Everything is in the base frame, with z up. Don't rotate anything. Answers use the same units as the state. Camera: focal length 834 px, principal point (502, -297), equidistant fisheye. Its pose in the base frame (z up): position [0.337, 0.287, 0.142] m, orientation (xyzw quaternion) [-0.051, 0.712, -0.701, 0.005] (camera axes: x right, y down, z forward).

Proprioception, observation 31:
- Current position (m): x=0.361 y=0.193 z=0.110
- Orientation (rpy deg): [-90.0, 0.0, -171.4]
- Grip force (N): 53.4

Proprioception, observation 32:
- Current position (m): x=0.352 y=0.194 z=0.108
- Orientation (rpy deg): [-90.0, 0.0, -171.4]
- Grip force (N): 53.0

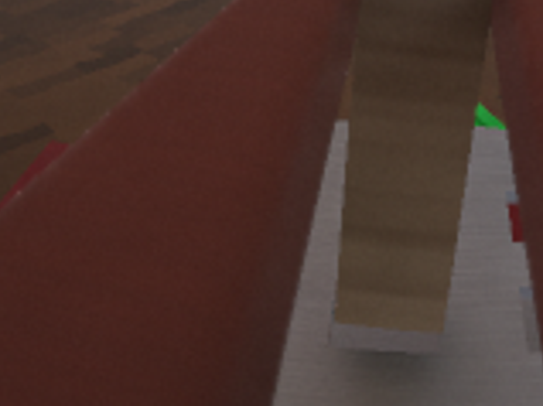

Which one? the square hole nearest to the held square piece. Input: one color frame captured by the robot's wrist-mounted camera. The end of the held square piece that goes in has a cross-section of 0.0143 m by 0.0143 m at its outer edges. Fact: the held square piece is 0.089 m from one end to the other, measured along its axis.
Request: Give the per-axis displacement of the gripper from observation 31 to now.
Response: x=-0.009 y=0.001 z=-0.002
